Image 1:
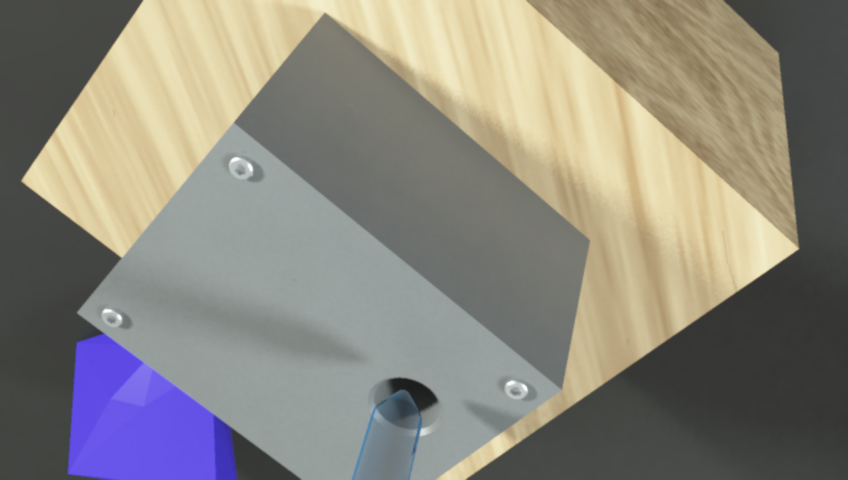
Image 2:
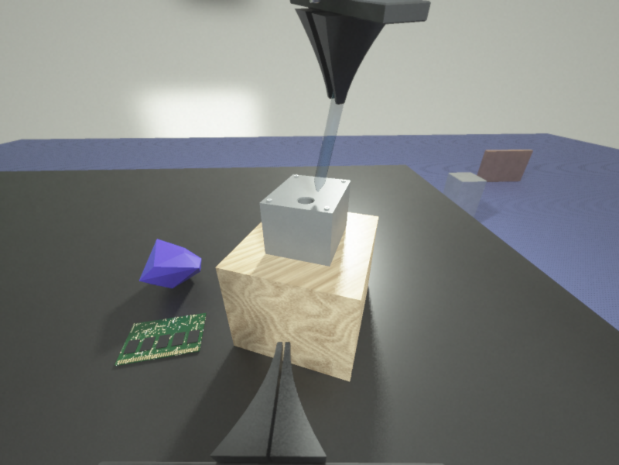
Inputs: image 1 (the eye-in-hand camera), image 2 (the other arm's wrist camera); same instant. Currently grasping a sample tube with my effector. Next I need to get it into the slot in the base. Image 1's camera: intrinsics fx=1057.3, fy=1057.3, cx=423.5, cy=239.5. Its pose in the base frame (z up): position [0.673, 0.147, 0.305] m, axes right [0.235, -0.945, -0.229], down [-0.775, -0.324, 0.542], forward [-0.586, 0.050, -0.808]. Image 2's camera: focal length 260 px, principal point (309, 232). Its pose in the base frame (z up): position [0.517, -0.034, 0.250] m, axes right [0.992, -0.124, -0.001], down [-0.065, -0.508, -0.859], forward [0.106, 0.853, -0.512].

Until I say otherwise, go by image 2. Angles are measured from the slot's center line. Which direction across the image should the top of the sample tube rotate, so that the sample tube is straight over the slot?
Left
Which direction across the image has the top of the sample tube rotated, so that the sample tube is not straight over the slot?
Right
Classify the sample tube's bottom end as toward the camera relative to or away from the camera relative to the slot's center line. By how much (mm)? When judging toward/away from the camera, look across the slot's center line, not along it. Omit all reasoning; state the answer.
2.1 mm away
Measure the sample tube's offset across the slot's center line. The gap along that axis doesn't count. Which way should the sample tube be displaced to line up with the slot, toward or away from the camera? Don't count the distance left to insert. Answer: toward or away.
toward
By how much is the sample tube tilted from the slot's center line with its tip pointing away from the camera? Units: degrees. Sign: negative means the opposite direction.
2
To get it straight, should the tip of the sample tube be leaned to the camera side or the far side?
Lean it 2° to the camera side.
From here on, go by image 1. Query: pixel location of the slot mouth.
(405, 407)
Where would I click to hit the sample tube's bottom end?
(403, 395)
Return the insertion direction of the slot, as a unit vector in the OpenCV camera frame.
[0.23, -0.54, 0.81]
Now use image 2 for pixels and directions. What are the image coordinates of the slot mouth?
(305, 200)
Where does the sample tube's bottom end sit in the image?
(317, 191)
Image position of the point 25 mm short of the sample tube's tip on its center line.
(324, 159)
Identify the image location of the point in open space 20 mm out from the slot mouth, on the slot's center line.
(305, 175)
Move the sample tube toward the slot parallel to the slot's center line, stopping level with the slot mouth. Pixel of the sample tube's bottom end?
(317, 199)
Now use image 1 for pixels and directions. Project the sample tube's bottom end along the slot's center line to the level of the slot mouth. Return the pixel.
(412, 369)
